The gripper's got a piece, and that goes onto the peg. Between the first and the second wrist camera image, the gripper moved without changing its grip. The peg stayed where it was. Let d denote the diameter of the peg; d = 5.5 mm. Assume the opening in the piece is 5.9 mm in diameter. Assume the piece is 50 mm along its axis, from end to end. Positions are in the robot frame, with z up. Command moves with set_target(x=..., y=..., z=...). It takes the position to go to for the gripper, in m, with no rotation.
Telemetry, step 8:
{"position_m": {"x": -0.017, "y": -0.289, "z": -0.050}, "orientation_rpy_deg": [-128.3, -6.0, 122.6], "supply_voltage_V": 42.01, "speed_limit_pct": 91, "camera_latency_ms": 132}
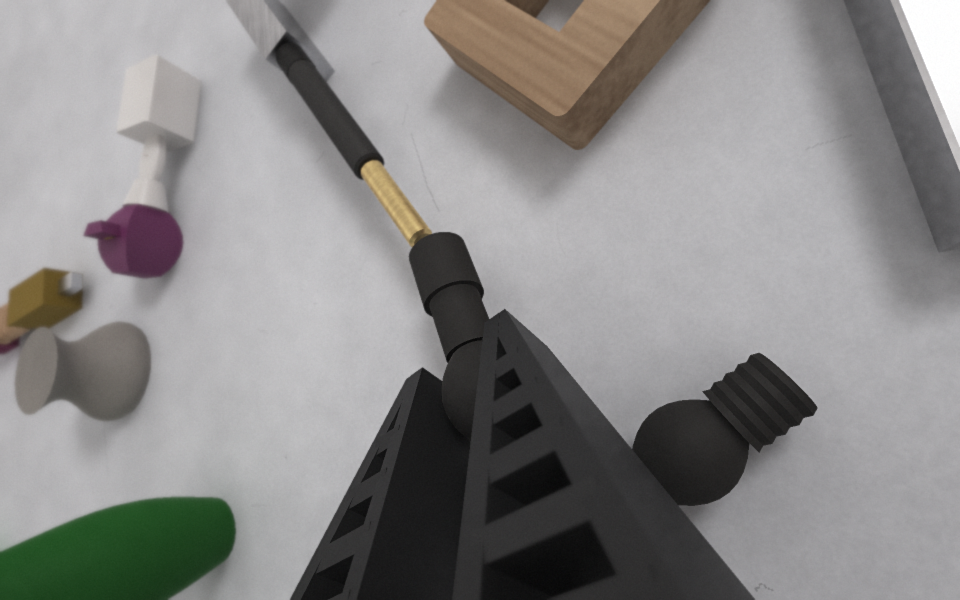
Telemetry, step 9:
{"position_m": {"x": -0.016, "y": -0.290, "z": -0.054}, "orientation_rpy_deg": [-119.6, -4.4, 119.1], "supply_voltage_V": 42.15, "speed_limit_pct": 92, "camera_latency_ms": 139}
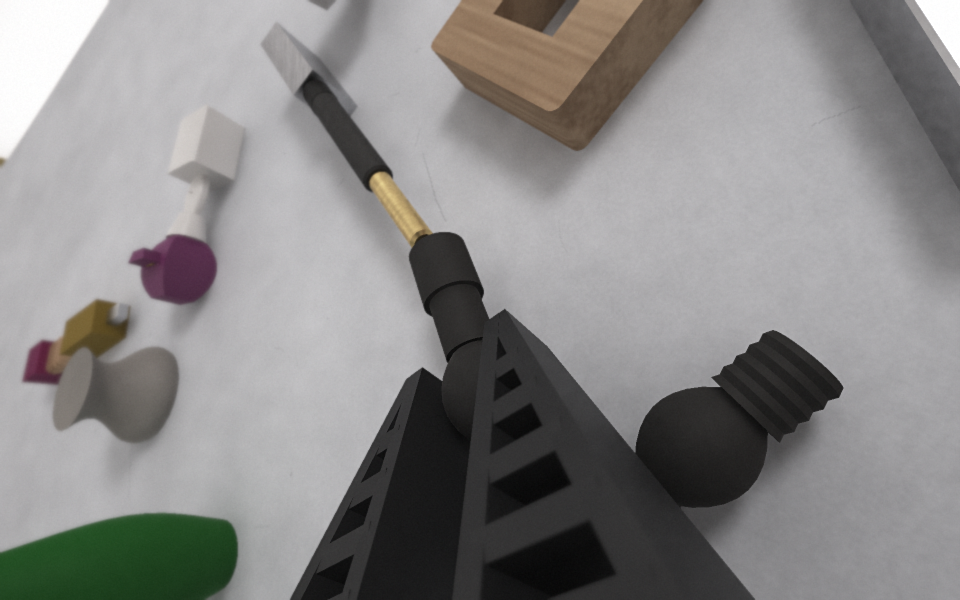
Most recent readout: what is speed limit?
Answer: 92%
